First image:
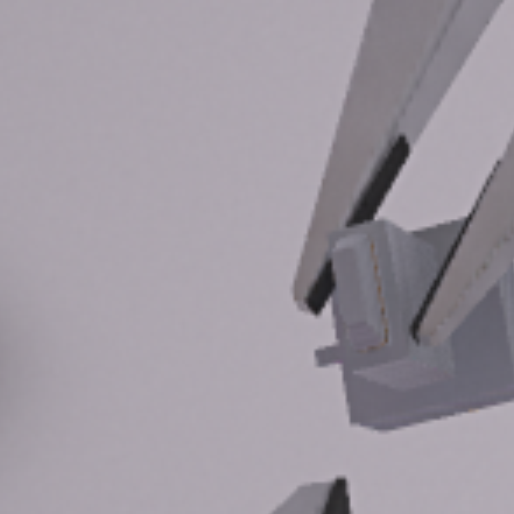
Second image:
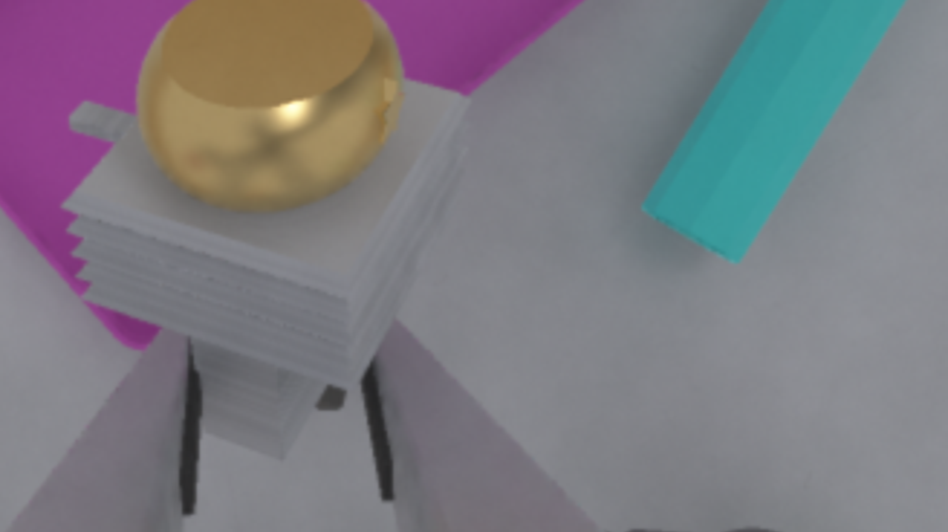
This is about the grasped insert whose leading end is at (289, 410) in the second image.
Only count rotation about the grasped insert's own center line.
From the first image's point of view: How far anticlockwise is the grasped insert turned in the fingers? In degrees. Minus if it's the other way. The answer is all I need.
28
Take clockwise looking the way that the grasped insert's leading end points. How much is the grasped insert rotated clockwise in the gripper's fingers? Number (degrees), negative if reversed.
28
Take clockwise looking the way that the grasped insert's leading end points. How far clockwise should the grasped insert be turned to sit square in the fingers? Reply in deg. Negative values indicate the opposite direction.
-28
